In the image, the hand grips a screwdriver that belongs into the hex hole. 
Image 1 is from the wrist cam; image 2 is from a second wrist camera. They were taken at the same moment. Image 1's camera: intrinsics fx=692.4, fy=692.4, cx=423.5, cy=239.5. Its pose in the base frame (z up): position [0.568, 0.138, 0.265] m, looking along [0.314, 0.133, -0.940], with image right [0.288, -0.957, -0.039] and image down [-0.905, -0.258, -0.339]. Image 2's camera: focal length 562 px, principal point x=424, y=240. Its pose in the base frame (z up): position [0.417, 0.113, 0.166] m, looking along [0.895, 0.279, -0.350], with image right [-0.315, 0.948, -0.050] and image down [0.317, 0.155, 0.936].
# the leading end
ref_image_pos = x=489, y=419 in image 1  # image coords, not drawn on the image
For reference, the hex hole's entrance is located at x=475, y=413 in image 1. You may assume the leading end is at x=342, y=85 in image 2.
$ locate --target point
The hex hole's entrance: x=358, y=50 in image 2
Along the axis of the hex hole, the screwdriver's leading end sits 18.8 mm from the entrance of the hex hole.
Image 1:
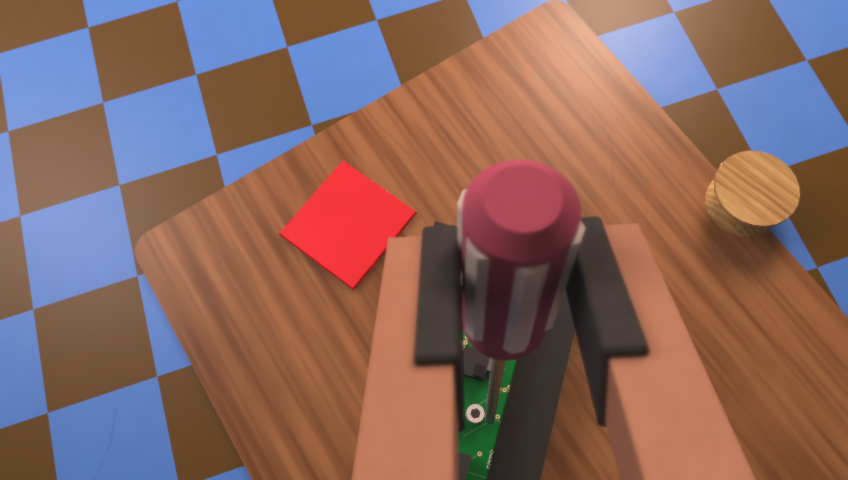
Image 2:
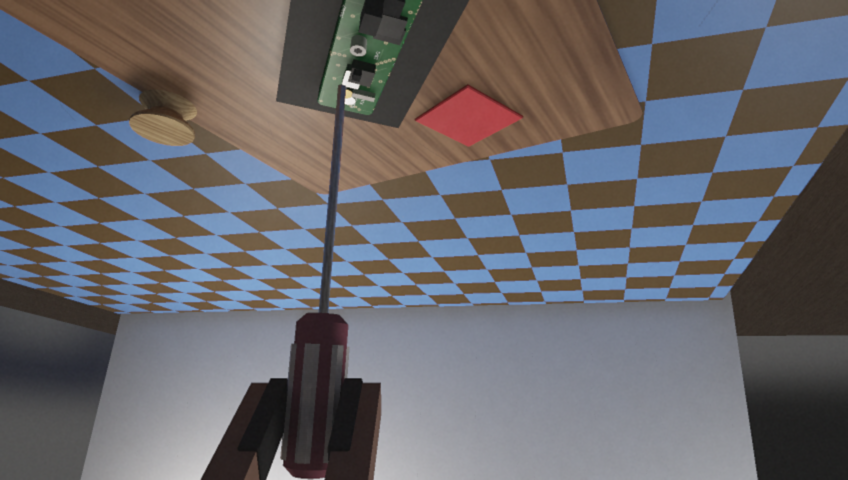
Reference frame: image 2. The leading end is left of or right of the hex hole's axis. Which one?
Left
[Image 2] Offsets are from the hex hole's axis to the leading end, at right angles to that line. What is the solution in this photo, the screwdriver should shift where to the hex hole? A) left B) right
B
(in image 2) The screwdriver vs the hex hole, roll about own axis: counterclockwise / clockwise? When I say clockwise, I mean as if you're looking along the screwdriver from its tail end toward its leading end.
Counterclockwise
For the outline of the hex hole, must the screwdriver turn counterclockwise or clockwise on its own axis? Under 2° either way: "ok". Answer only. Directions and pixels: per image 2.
Clockwise
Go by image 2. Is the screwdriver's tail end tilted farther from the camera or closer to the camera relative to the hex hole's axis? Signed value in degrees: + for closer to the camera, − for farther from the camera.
-8
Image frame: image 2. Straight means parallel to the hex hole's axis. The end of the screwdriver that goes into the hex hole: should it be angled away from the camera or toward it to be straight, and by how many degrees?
Away from the camera, 8°
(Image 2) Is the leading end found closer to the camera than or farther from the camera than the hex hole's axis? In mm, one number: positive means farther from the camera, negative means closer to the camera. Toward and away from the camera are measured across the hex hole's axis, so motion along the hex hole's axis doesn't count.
-3.1
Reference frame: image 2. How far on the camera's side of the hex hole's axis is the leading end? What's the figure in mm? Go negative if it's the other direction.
3.1
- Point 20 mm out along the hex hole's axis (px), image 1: x=477, y=406
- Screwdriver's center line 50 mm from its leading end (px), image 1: x=496, y=371
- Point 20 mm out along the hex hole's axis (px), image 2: x=353, y=95
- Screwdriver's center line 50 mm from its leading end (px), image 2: x=331, y=219
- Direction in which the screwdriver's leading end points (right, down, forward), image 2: [0.04, -0.98, 0.22]
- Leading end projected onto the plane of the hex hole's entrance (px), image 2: x=347, y=43
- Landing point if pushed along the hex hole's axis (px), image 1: x=486, y=424
